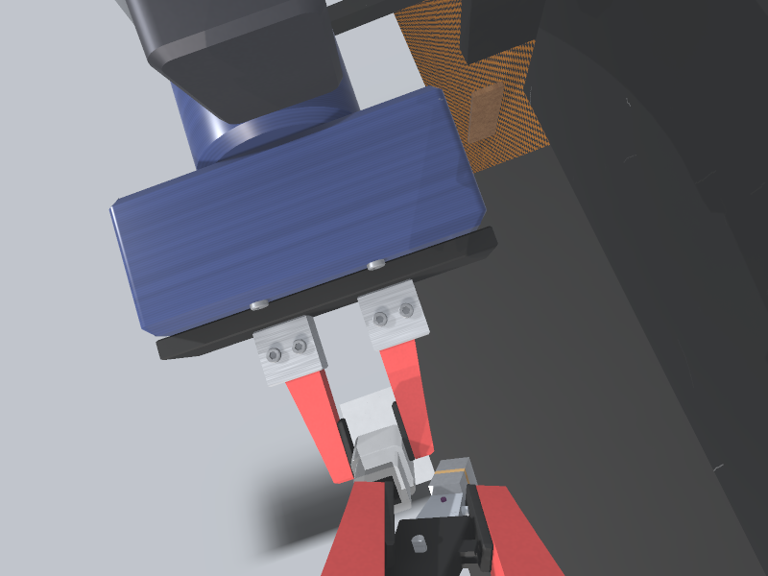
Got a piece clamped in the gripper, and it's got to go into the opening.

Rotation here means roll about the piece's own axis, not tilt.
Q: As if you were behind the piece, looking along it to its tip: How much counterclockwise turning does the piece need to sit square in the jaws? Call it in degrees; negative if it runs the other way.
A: -21
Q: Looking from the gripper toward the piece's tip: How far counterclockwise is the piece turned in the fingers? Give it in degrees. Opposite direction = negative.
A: 21
